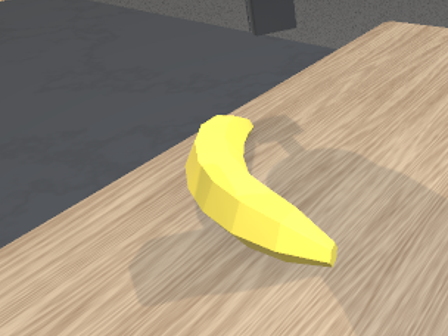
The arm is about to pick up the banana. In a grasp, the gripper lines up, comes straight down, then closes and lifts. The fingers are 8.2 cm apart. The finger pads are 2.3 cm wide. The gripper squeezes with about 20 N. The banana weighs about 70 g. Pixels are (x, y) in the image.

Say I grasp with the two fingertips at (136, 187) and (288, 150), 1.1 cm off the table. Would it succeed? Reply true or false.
true
